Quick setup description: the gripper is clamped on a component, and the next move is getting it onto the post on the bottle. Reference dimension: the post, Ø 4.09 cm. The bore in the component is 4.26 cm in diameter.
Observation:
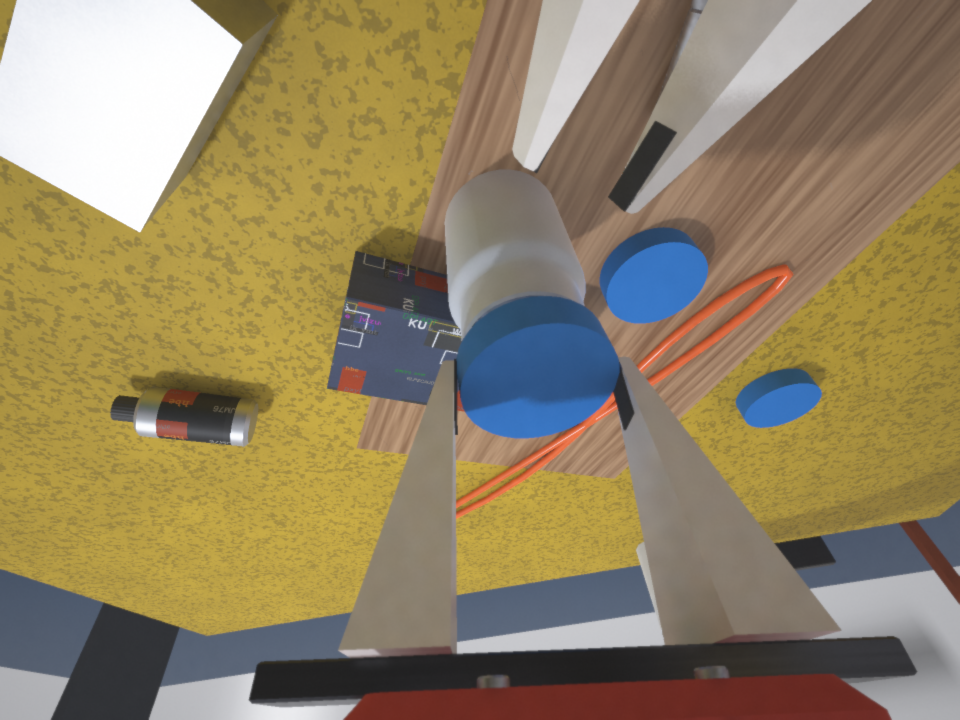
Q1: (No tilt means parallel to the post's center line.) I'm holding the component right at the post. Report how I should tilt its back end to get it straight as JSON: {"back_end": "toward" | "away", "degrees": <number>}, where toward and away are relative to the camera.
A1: {"back_end": "away", "degrees": 3.3}

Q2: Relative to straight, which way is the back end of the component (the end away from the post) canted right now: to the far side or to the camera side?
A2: Camera side

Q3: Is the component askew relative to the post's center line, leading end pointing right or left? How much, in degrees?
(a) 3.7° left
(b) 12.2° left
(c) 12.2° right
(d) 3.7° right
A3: a
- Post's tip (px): [527, 345]
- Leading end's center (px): [530, 358]
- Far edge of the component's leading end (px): [541, 405]
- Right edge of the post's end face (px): [589, 331]
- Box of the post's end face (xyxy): [465, 295, 589, 385]
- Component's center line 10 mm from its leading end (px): [538, 381]
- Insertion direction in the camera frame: [-0.08, -0.72, 0.69]
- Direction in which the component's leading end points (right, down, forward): [-0.13, -0.67, 0.73]
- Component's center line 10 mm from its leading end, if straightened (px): [536, 383]
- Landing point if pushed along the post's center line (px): [527, 344]
